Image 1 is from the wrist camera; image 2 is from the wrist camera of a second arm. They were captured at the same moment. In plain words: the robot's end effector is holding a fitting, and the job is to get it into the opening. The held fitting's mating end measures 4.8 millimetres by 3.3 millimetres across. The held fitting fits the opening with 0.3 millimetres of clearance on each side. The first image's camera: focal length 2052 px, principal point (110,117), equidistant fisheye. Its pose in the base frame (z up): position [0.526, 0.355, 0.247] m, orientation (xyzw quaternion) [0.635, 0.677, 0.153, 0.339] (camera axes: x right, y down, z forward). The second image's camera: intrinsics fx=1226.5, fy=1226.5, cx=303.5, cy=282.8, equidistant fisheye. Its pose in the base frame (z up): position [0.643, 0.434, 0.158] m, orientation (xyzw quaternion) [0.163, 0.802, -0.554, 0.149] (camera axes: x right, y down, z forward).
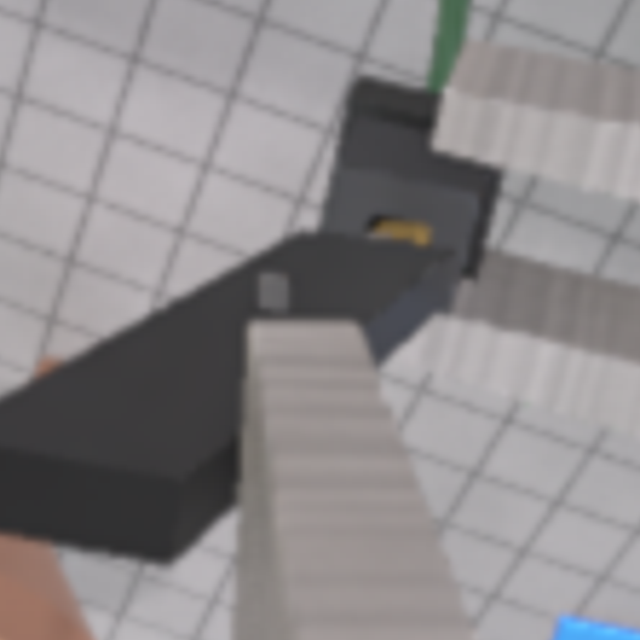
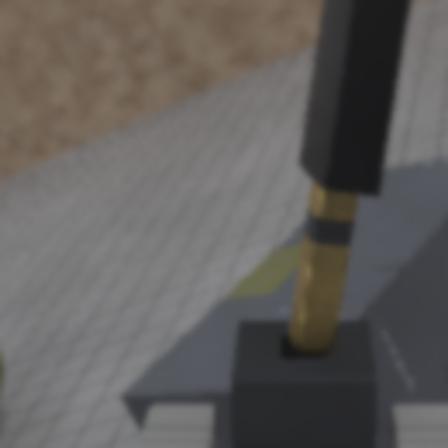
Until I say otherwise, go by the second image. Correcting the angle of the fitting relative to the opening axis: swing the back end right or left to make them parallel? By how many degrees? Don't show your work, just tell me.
9 degrees left
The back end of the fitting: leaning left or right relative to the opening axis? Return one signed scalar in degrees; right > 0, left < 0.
9
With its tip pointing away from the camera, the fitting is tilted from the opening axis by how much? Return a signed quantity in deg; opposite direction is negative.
-7
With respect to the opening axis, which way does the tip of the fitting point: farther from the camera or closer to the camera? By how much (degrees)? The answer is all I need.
7 degrees closer
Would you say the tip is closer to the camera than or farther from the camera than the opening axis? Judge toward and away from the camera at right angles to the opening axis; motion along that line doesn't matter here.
closer
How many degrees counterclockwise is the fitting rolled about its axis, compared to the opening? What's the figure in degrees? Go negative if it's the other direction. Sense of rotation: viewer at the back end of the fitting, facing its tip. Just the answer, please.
8
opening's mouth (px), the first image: (392,240)
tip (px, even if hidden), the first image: (407,240)
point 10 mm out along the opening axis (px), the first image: (377,278)
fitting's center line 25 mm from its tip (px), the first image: (342,288)
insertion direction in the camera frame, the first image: [0.26, -0.26, 0.93]
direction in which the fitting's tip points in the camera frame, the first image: [0.34, -0.09, 0.94]
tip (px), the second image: (310,346)
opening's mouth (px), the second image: (304,346)
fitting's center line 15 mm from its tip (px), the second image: (338,166)
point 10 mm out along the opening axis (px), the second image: (304,230)
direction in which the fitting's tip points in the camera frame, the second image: [-0.15, 0.96, 0.22]
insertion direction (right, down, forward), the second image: [0.00, 0.94, 0.33]
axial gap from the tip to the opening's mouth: 0.5 mm
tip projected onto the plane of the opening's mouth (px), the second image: (310,352)
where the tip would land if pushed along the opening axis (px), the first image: (408,238)
